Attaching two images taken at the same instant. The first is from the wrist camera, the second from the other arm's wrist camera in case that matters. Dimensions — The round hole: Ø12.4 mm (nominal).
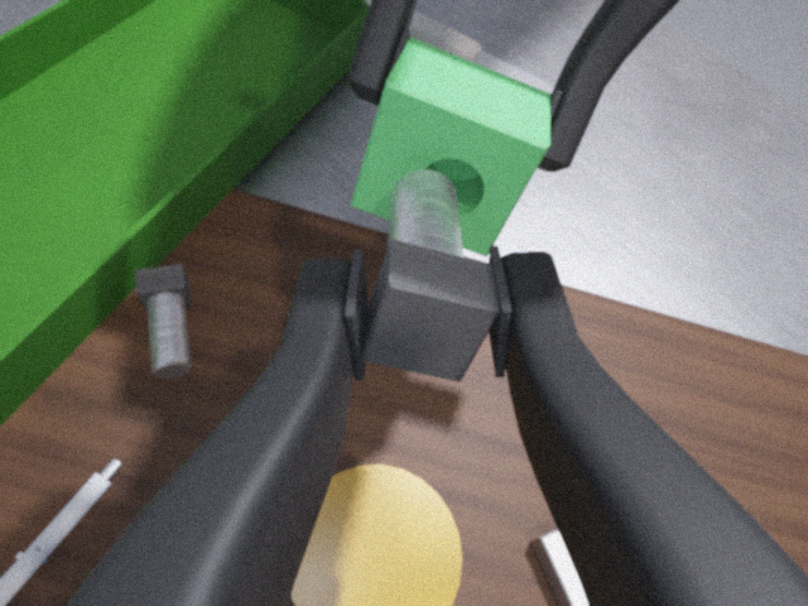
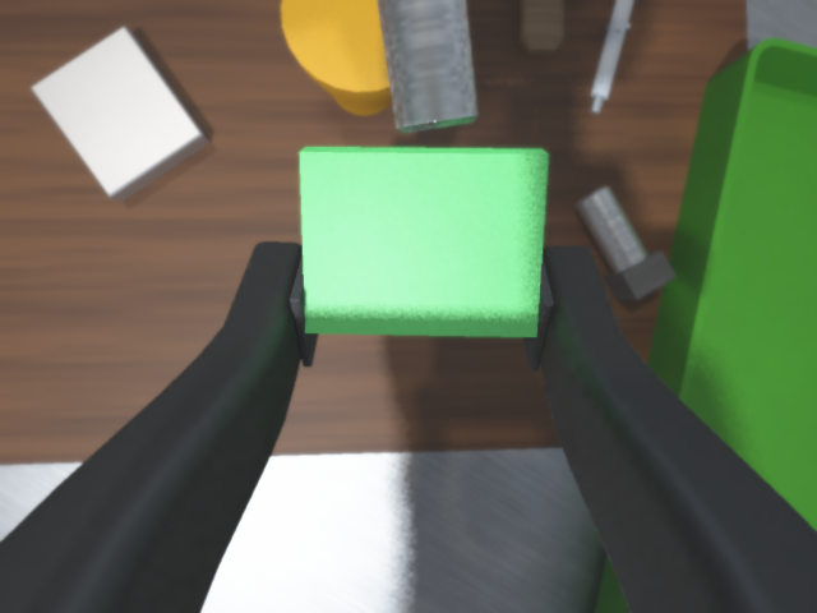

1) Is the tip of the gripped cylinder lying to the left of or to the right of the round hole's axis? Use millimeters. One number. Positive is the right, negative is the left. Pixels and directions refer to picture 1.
-4.5
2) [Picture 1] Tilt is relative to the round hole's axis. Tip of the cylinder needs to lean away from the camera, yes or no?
No
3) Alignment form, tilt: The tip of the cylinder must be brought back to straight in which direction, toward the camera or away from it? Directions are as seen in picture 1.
The tip must be brought back 4.1° toward the camera.
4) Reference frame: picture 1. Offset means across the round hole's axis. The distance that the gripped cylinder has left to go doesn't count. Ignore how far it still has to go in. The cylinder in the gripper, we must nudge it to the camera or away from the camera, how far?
To the camera, 1.1 mm.
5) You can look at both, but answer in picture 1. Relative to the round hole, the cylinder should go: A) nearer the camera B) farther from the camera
A
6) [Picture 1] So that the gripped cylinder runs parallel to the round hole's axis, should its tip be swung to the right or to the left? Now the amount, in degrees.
right, 9.7°
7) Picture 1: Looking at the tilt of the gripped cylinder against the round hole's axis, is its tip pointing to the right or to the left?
left
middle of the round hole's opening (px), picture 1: (451, 188)
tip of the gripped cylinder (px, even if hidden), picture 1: (423, 197)
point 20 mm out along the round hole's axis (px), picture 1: (435, 252)
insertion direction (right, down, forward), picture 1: [0.19, -0.67, 0.72]
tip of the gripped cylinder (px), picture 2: (437, 127)
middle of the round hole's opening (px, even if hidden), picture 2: (407, 153)
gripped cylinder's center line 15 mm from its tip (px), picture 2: (423, 15)
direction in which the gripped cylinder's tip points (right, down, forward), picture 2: [0.15, 0.94, 0.30]
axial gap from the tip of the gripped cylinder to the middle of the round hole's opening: 3.8 mm
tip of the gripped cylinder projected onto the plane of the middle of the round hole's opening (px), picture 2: (437, 154)
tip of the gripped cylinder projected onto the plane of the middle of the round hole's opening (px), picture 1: (426, 186)
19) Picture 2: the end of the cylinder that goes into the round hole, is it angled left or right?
right
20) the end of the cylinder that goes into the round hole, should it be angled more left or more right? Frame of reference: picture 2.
left
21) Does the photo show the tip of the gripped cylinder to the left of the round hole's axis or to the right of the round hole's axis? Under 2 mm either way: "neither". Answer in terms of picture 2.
right
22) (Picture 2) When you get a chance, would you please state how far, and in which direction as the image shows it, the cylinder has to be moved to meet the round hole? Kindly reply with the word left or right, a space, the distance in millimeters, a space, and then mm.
left 4.4 mm
